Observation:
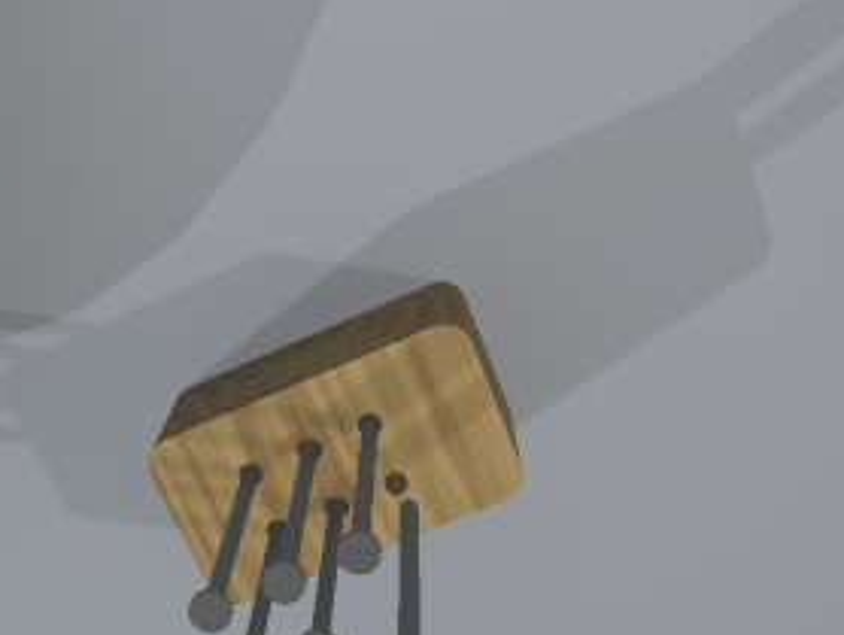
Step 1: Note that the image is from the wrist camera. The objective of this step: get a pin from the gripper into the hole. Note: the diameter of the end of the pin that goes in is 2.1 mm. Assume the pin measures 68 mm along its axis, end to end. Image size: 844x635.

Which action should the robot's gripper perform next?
Shift the pin 1.6 mm left and 6.6 mm away from the camera. Then guide it straight in.
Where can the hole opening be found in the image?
(395, 483)
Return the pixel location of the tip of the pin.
(409, 499)
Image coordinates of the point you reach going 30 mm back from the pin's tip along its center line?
(409, 600)
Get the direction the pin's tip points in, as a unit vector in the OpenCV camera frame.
[0.00, -0.45, 0.89]
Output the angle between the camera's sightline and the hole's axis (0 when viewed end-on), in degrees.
19°
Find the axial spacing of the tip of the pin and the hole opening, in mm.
24.4 mm
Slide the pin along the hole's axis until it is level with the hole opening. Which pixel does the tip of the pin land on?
(409, 435)
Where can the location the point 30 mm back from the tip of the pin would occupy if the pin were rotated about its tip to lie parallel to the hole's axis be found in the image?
(408, 605)
